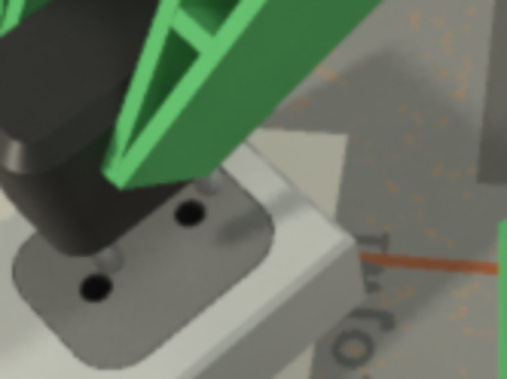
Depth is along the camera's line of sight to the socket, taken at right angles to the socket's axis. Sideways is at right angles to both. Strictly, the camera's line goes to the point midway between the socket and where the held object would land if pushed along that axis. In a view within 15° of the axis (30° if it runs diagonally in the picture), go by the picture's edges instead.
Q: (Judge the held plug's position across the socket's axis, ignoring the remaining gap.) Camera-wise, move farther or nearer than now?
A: Farther
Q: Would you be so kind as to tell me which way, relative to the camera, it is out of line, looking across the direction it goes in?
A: Toward the camera
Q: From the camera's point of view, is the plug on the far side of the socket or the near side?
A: The near side
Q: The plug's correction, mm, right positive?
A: -4 mm
